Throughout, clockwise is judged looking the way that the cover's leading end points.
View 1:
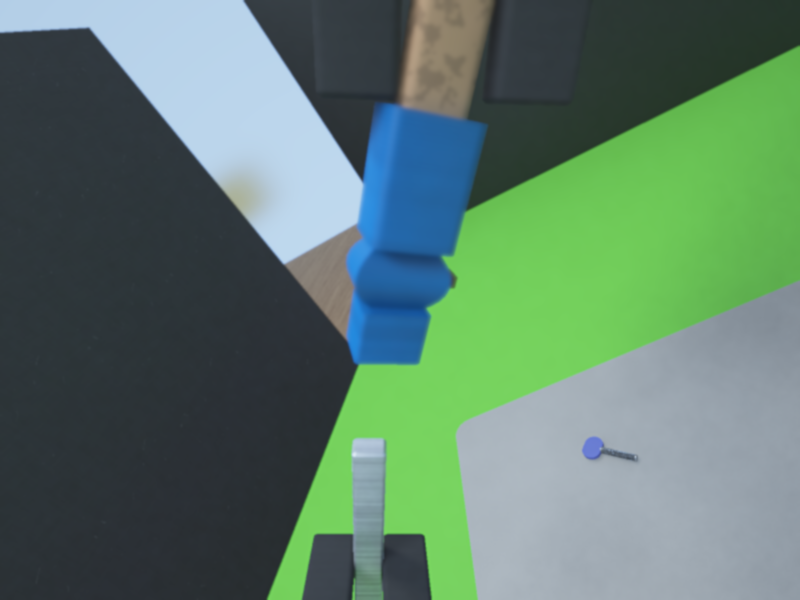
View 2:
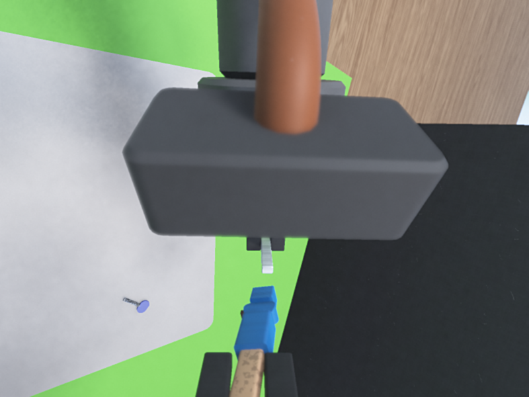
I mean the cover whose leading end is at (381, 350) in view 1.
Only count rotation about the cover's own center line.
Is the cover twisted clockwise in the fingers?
No

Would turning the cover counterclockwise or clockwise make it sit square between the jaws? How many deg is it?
Clockwise, 14 deg
